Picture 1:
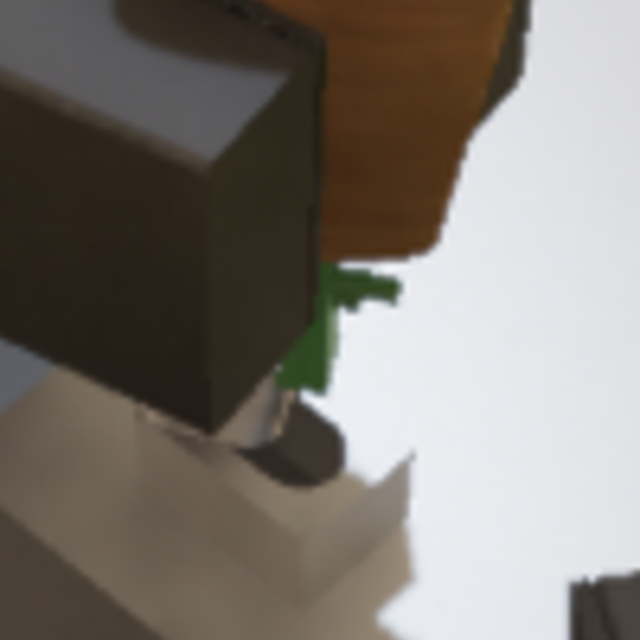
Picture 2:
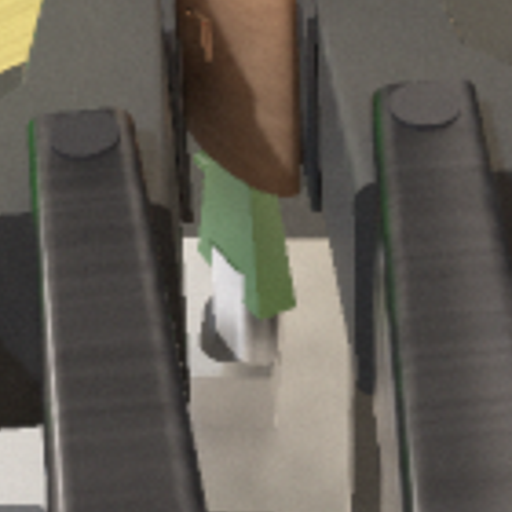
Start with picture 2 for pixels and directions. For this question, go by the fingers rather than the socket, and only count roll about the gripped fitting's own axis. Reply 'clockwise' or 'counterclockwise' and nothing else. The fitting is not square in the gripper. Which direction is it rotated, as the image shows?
counterclockwise

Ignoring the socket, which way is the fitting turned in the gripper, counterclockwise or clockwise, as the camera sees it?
It's turned counterclockwise in the gripper.

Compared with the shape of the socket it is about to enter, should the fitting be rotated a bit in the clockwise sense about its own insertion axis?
Yes

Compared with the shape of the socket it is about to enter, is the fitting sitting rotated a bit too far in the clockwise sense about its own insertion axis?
No

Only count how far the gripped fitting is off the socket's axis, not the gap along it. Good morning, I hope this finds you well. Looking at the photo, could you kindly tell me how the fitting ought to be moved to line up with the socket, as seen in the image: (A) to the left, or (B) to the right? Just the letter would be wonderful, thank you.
A

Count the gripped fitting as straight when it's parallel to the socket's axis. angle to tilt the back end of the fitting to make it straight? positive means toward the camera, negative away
+9°

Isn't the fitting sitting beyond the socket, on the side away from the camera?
No
